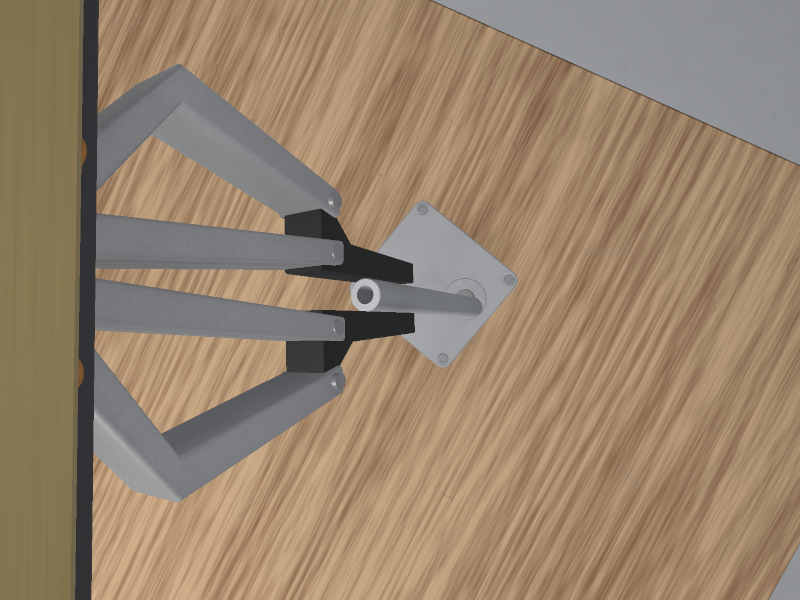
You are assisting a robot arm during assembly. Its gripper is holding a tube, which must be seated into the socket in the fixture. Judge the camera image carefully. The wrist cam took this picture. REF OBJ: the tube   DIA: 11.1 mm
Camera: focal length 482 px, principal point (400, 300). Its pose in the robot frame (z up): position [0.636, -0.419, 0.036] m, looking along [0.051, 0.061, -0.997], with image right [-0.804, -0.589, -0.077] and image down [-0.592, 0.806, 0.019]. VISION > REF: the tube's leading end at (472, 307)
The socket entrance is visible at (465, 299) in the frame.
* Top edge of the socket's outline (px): (465, 288)
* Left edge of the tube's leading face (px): (463, 307)
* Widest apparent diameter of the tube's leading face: 20 px
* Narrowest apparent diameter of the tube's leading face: 19 px
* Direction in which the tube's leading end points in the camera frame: [0.42, 0.05, 0.91]
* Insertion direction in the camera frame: [0.08, -0.02, 1.00]
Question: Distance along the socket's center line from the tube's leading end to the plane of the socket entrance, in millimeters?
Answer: Unclear when looking along the axis: about 2 to 31 mm. A side view would help.
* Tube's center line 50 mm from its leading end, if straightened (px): (480, 310)
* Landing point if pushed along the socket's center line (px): (471, 306)
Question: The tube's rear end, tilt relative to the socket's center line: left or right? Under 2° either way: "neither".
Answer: Left
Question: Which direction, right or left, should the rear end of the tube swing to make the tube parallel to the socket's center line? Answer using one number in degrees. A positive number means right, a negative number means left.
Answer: 20
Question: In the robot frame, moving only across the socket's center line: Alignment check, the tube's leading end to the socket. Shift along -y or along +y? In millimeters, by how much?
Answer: -y, 1 mm
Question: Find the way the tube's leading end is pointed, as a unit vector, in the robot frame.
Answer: [-0.32, -0.15, -0.94]
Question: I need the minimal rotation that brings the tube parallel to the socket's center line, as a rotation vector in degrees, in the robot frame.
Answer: [9, -19, 0]
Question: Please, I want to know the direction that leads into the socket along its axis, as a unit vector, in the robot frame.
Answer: [0.00, 0.00, -1.00]
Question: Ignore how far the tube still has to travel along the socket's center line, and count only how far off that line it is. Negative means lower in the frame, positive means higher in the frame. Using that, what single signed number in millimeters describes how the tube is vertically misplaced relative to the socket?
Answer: -4 mm
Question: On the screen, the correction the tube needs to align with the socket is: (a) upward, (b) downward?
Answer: (a) upward
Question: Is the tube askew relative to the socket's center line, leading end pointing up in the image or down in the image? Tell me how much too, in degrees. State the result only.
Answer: Down, 4°
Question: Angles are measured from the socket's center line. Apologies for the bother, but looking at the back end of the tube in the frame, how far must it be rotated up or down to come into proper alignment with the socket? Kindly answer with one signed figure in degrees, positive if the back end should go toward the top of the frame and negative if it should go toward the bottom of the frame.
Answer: -4°
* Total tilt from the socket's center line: 21°
